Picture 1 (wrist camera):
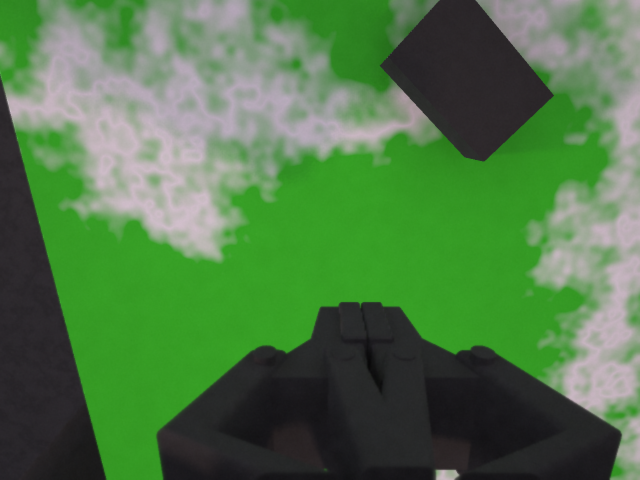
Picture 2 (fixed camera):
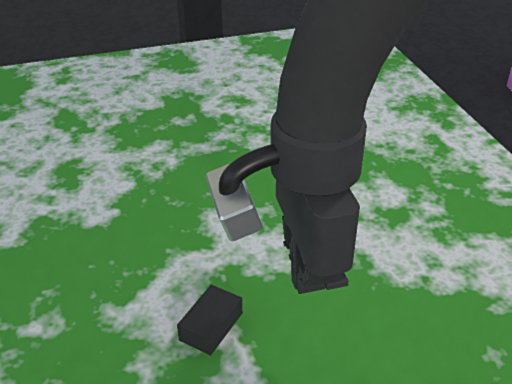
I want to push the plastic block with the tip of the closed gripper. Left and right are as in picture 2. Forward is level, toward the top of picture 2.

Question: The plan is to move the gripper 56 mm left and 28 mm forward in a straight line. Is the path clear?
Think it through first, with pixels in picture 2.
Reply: Path of the gripper's tip: (308, 282) to (238, 257)
Height above the table: 86 mm to 86 mm
Nothing is in the way.
Answer: Yes.
